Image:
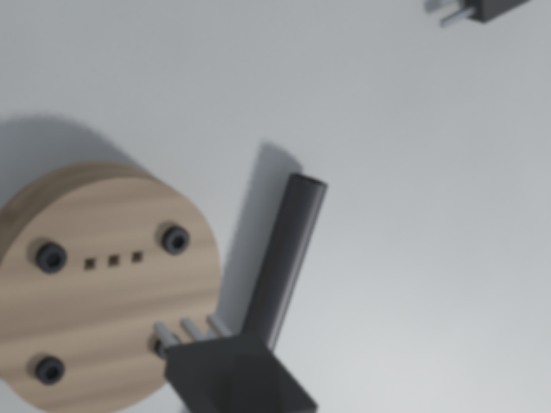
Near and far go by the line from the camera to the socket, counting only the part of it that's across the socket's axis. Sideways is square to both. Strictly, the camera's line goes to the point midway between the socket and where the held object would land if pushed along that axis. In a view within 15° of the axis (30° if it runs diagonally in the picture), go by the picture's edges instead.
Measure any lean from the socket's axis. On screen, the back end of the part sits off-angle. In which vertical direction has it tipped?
Down
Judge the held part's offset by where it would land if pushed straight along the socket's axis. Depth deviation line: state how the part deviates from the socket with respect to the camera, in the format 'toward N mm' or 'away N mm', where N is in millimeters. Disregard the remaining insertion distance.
toward 1.7 mm
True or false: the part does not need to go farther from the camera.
False
